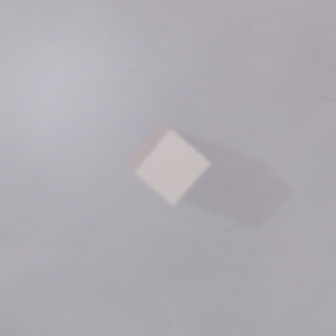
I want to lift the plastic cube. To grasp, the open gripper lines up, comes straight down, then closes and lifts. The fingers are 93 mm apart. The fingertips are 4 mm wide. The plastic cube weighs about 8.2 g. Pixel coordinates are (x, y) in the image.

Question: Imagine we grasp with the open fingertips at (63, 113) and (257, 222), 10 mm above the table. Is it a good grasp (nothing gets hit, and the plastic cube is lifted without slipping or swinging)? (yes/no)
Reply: yes
